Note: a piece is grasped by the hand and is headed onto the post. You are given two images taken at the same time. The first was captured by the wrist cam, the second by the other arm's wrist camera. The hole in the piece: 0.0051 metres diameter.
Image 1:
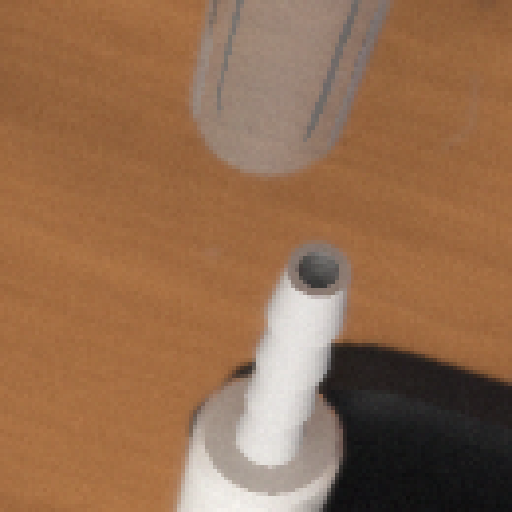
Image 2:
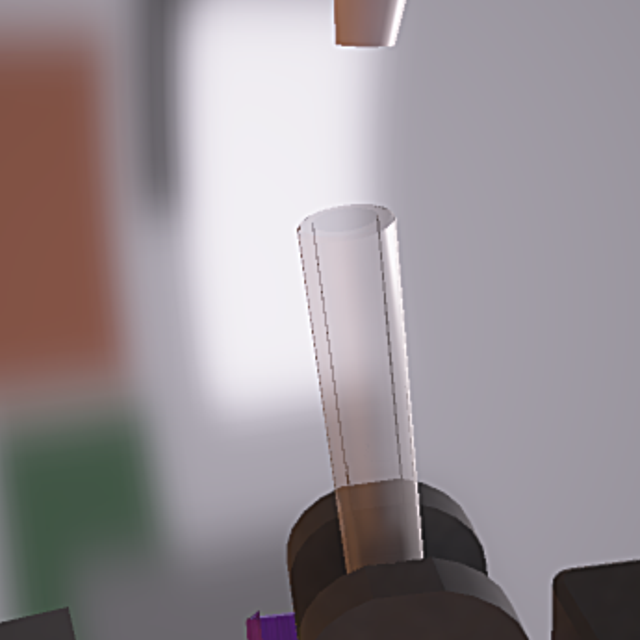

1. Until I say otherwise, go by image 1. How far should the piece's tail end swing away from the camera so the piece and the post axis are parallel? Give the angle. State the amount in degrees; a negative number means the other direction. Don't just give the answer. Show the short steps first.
If it were straight, the piece would be seen about 44° from end-on
It's seen about 32° from end-on
Its tail end leans 44 - 32 = 12° towards the camera, so its leading end points away from the camera
So: 12
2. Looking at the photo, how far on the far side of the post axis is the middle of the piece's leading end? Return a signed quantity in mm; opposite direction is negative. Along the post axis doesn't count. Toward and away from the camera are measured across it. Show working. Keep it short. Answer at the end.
Image 1: leading end at (269, 101), post at (318, 269)
Image 2: leading end at (344, 219), post at (364, 44)
Let g be the gap along the axis, d the offset away from image 1's camera, and s the offset to the right in image 1
s ≈ -4.7 mm
In image 1 it looks 6.4 mm out along the axis: 0.63 g + 0.78 d + 0.03 s = 6.4
In image 2 it looks 12.9 mm out along the axis: 1.0 g + 0.04 d + 0.07 s = 12.9
Solving: g = 13.3 mm, d = -2.4 mm
So: -2.4
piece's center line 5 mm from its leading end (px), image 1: (288, 33)
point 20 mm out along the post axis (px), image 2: (335, 324)
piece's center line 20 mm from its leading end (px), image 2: (368, 425)
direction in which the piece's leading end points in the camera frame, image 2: [-0.22, -0.88, -0.42]
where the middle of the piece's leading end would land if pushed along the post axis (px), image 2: (363, 38)
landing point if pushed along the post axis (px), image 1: (230, 285)
